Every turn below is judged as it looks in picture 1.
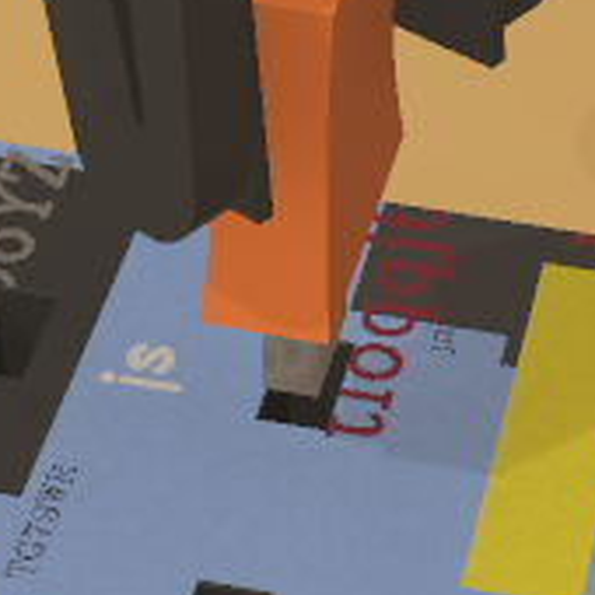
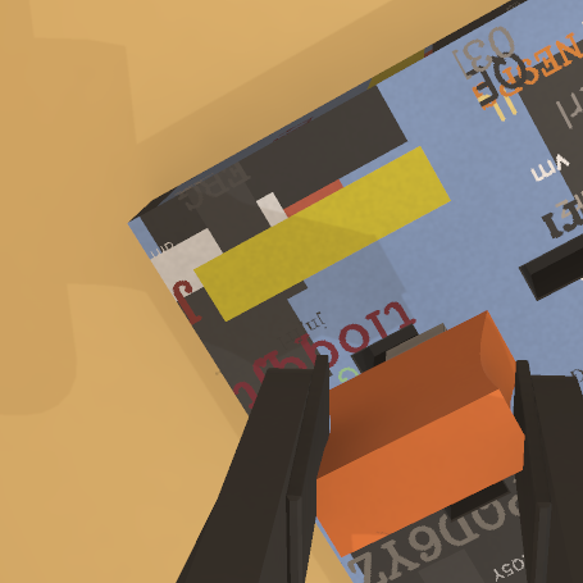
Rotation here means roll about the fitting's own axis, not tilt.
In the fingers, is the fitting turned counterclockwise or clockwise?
counterclockwise
